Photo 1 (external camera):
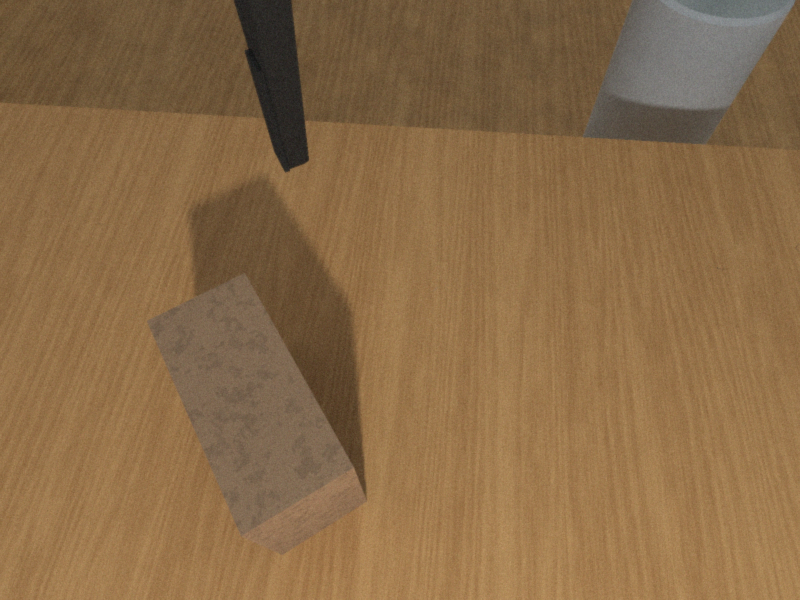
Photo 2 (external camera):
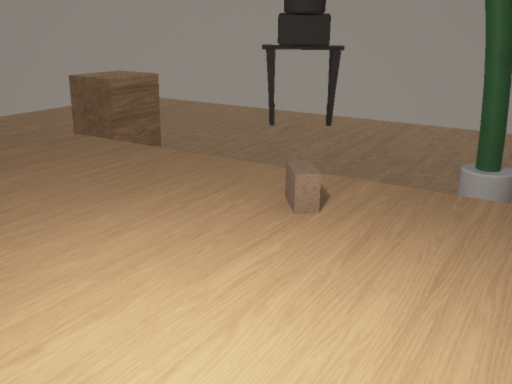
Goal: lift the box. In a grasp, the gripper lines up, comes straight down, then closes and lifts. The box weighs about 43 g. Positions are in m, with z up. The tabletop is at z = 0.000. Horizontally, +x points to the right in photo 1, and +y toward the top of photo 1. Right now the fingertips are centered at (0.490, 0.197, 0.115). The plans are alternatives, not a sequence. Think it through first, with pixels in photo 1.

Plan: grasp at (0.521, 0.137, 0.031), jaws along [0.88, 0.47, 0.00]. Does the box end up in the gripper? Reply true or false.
Open fingertips: (181, 572) and (398, 456)
Their height above the table: 0.031 m
Way in: clear.
The fingers overlap it by 0.027 m from their tips.
Width at the pads: 0.036 m
Once gripped, the pads press on it head-on.
Weight: about 43 g
Center of mass: (263, 417), 0.038 m horizontally from the middle of where it's gripped
The pads can hold that.
Answer: true

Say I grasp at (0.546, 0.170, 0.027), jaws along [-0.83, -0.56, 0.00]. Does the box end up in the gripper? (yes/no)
Open fingertips: (277, 480) and (456, 364)
Their height above the table: 0.027 m
Way in: a finger hits the box at (246, 450).
Answer: no

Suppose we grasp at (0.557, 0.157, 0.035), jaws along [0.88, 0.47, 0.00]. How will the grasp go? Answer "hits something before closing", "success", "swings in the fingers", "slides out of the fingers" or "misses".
Open fingertips: (296, 506) and (497, 399)
Their height above the table: 0.035 m
Way in: a finger hits the box at (273, 483).
Answer: hits something before closing

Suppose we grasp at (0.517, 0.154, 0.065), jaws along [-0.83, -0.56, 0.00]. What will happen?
Open fingertips: (139, 514) and (375, 367)
Their height above the table: 0.065 m
Way in: clear.
Between the pads: nothing. They close 0.006 m short of it.
Answer: The fingers miss it, and close on air.

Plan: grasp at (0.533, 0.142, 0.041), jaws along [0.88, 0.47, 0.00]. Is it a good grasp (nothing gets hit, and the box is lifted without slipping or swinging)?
Open fingertips: (213, 554) and (433, 435)
Their height above the table: 0.041 m
Way in: clear.
The fingers overlap it by 0.018 m from their tips.
Width at the pads: 0.036 m
Once gripped, the pads press on it about 5° from head-on.
Weight: about 43 g
Center of mass: (263, 417), 0.039 m horizontally from the middle of where it's gripped
The pads can hold that.
Answer: Yes
